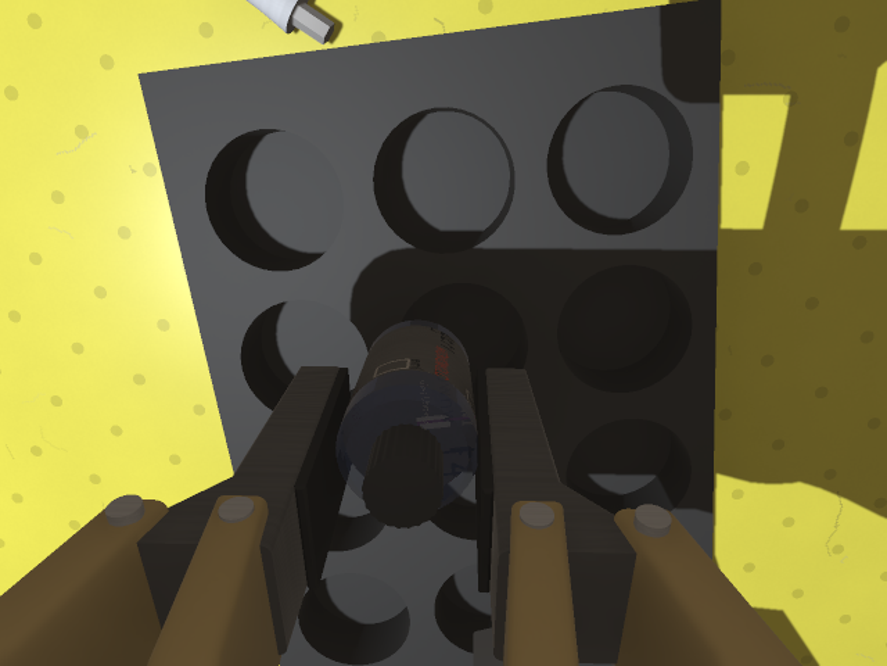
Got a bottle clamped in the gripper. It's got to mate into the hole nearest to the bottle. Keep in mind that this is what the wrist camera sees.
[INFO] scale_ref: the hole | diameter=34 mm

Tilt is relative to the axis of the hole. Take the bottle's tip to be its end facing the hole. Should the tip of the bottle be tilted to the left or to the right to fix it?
The tip should be tilted to the right.
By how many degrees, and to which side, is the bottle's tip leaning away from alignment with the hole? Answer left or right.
1.6 degrees, left
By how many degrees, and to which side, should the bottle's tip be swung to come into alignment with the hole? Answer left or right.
1.6 degrees, right
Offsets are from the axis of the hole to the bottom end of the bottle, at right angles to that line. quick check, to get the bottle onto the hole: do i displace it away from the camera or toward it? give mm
toward the camera, 5 mm
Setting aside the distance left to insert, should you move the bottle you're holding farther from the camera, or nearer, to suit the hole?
Nearer
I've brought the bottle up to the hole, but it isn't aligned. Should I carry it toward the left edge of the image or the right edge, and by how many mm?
The right edge, 11 mm
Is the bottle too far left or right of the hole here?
left
